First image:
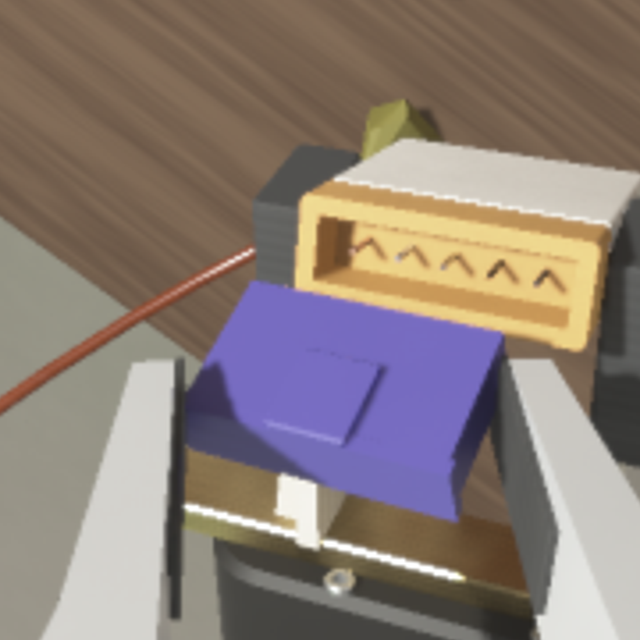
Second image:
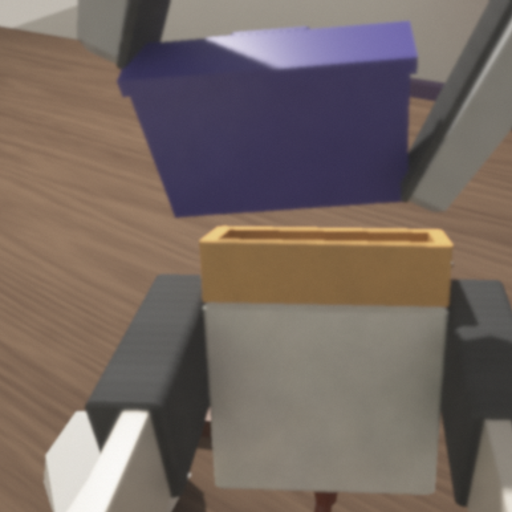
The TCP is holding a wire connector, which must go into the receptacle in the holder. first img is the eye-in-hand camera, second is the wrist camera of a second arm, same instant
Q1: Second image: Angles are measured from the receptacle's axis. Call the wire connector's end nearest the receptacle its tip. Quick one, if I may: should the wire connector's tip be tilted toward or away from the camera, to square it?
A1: Toward
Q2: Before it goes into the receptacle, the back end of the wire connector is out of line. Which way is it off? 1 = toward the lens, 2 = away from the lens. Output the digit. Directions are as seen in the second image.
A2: 1
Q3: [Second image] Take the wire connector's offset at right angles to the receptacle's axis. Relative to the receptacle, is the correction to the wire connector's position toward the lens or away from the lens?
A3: Away from the lens
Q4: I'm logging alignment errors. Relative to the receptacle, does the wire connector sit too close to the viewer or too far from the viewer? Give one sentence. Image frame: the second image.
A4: It sits too close to the viewer.
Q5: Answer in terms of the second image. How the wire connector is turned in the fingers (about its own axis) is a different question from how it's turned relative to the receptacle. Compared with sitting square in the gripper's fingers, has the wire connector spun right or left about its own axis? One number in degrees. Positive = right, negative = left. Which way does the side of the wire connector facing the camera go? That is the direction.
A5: 14
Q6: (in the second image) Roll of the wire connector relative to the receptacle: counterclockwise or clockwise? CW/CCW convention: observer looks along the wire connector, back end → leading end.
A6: counterclockwise
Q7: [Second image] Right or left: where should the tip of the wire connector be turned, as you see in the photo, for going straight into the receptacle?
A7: left
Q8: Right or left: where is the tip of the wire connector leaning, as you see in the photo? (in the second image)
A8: right
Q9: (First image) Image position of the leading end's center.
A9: (378, 326)
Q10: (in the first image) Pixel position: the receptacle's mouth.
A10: (439, 270)
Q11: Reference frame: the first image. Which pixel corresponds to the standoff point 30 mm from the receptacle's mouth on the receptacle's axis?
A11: (363, 342)
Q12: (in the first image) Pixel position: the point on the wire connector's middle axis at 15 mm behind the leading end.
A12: (331, 420)
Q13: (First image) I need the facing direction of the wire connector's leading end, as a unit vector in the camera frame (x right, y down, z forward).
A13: [0.41, -0.72, 0.57]
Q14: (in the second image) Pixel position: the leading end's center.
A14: (290, 192)
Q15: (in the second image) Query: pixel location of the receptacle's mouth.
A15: (327, 235)
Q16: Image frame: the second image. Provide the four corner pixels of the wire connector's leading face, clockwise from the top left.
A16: (184, 182), (401, 166), (406, 203), (175, 219)
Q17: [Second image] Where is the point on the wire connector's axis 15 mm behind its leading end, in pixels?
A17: (275, 98)
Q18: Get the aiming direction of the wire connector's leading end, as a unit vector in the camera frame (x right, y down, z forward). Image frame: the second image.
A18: [0.07, 0.63, 0.77]
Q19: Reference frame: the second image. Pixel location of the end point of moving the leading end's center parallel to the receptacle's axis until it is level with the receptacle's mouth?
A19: (291, 242)
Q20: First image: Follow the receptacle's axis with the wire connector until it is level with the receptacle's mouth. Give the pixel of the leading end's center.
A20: (396, 309)
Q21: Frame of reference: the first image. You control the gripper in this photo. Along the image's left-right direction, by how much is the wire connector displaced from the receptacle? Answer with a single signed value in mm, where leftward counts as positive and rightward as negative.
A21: +5.5 mm
